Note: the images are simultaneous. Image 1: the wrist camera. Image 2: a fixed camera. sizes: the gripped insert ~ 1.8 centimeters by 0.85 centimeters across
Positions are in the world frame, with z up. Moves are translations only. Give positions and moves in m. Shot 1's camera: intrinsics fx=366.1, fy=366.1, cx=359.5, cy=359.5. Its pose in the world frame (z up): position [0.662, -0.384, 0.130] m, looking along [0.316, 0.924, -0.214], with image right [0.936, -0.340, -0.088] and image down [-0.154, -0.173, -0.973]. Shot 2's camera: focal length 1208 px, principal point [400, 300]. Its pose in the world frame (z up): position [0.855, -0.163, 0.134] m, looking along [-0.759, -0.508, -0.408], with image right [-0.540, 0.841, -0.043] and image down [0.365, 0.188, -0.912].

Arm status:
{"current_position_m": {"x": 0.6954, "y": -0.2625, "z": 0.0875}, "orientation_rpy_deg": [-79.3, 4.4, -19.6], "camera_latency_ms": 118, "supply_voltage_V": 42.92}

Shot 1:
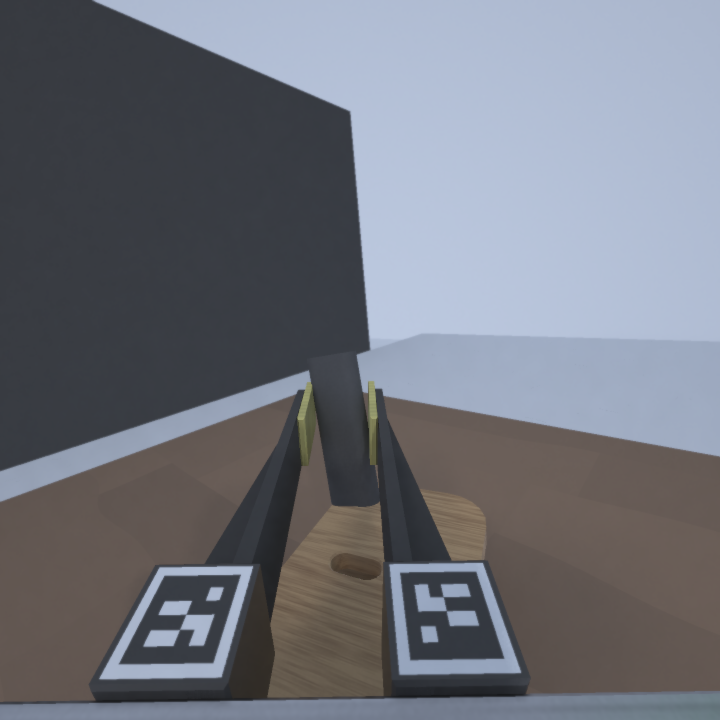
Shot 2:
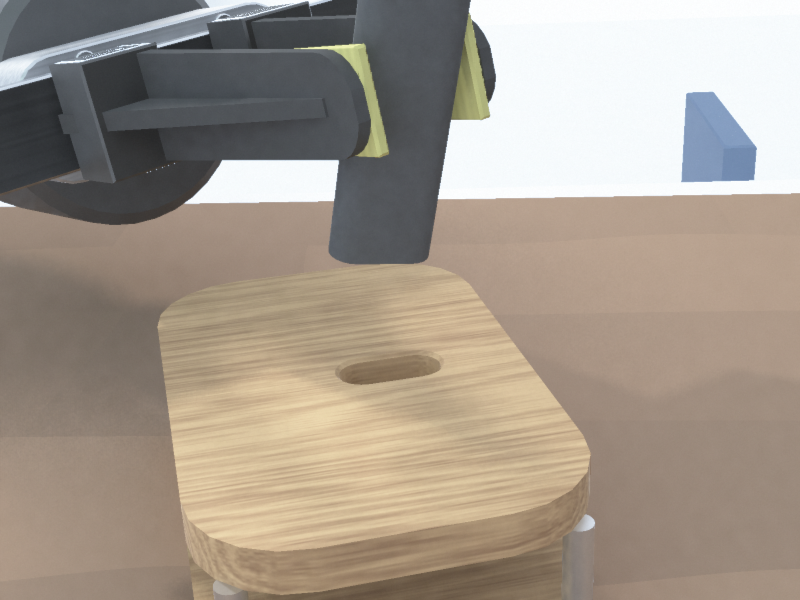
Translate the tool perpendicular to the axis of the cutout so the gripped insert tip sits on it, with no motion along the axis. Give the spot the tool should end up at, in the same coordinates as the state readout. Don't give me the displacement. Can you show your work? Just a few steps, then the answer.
Now at {"x": 0.6954, "y": -0.2625, "z": 0.0875}
Move by {"x": -0.0026, "y": -0.0007, "z": 0.0000}
x: 0.6954 - 0.0026 = 0.6928
y: -0.2625 - 0.0007 = -0.2632
z: 0.0875 + 0.0000 = 0.0875
Answer: {"x": 0.6928, "y": -0.2632, "z": 0.0875}
